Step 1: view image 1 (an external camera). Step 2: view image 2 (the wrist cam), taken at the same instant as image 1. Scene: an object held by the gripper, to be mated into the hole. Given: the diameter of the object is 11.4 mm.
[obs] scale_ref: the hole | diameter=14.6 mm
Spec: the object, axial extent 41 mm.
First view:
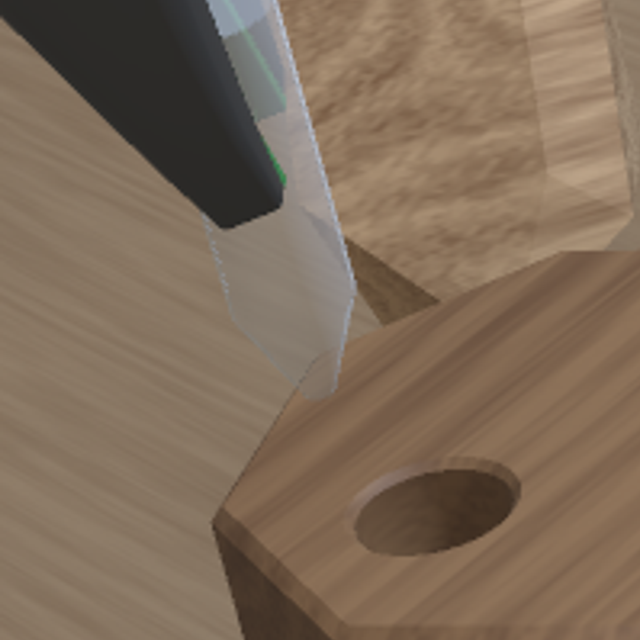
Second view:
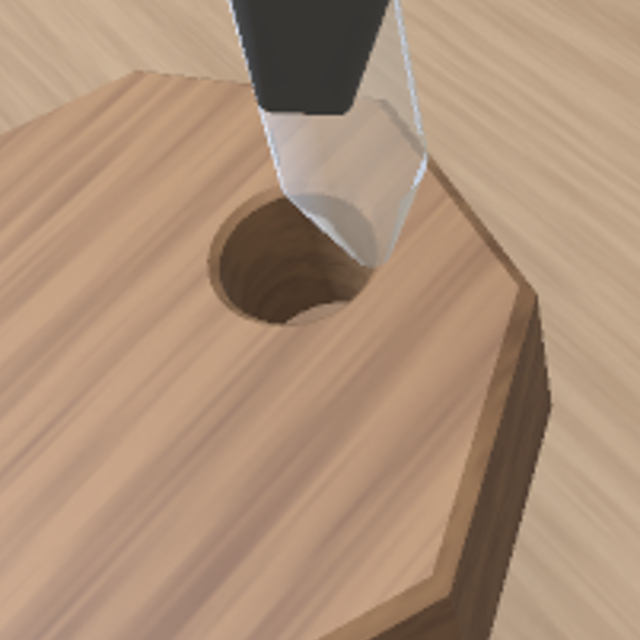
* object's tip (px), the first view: (319, 391)
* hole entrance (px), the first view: (432, 505)
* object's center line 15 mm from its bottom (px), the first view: (280, 255)
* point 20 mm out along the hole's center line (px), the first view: (384, 316)
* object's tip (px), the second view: (373, 253)
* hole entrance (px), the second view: (295, 250)
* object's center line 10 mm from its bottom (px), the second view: (353, 165)
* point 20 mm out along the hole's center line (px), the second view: (245, 97)
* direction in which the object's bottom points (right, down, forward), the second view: [0.18, 0.70, 0.69]
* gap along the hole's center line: 9.0 mm
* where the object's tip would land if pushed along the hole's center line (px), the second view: (390, 318)
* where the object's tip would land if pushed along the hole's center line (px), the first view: (341, 474)
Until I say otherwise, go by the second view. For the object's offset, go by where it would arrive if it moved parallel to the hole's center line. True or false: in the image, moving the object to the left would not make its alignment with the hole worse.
True
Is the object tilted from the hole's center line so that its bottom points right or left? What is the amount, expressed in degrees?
left, 1°
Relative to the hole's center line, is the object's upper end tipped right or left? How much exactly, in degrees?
right, 1°
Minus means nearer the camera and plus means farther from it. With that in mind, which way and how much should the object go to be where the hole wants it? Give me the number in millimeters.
+10.1 mm
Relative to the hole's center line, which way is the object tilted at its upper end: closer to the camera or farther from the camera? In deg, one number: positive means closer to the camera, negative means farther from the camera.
-4
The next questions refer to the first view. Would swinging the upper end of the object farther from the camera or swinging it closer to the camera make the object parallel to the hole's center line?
farther
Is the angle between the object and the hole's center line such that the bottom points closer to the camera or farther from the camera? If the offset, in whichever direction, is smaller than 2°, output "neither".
farther
